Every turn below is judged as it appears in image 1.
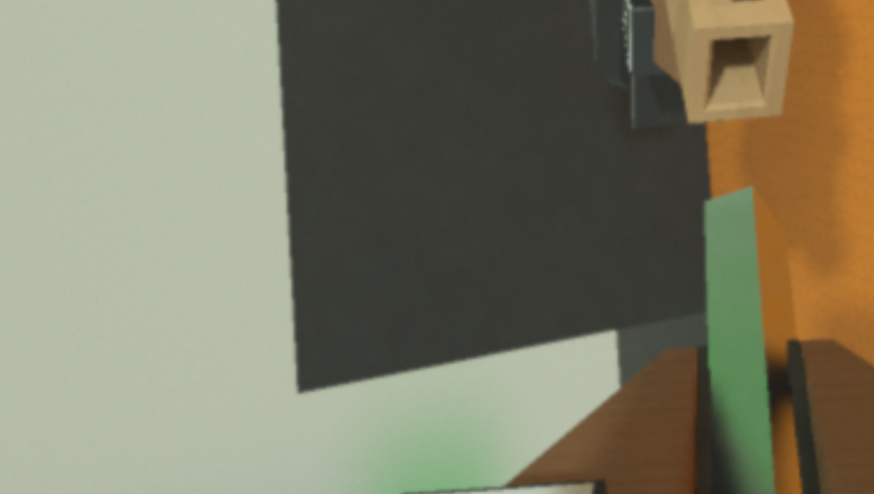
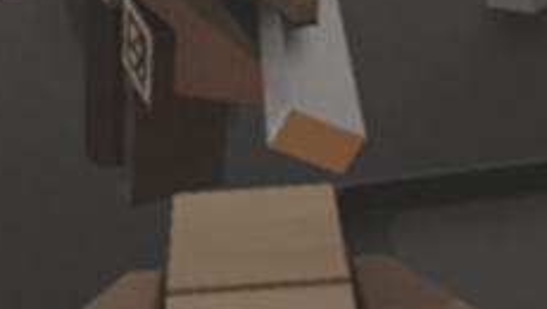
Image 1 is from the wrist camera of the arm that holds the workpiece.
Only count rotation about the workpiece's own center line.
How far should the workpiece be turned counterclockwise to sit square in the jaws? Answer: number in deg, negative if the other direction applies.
-22
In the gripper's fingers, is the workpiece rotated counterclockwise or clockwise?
counterclockwise
